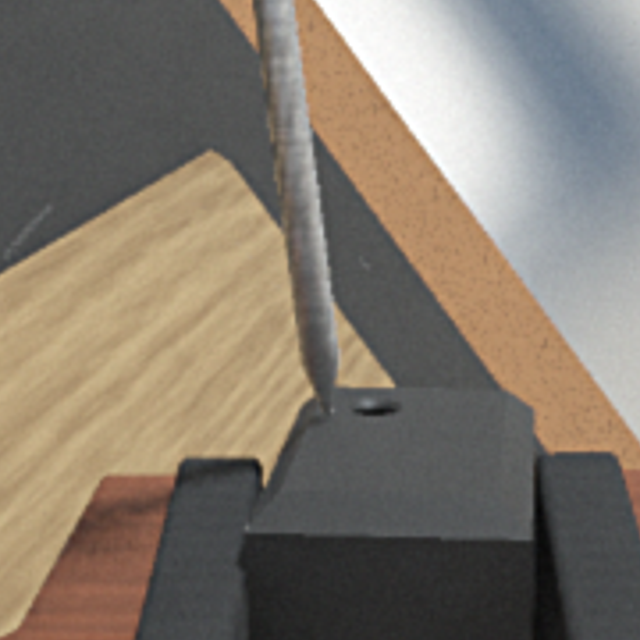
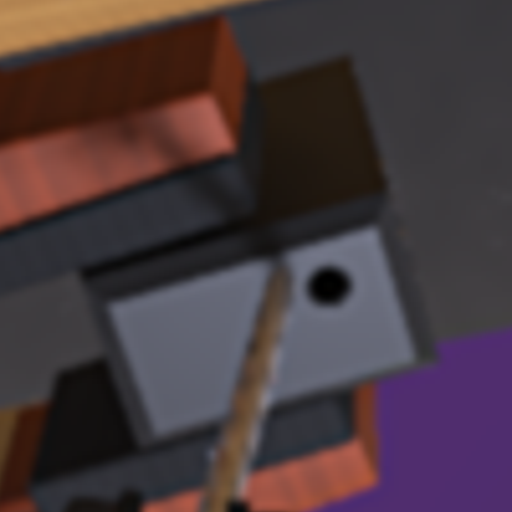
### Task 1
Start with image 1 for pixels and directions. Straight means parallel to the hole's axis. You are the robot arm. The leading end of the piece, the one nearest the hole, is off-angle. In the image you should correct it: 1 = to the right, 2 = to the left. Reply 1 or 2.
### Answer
2
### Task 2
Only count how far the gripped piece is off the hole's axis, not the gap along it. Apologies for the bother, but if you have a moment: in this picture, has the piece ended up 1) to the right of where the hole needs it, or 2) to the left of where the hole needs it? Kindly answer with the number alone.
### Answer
2
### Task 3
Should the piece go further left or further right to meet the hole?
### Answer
right
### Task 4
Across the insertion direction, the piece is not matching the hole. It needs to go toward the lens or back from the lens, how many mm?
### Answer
Back from the lens, 2.6 mm.
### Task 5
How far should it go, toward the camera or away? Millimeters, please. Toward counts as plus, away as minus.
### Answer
-2.6 mm
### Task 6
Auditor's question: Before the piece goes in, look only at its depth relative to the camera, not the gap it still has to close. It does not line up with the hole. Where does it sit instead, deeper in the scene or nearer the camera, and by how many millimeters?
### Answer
Nearer the camera, 2.6 mm
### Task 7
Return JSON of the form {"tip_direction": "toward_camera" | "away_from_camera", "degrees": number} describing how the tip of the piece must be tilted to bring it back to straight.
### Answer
{"tip_direction": "toward_camera", "degrees": 8}
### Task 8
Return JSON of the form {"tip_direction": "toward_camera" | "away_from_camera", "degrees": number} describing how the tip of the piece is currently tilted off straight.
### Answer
{"tip_direction": "away_from_camera", "degrees": 8}
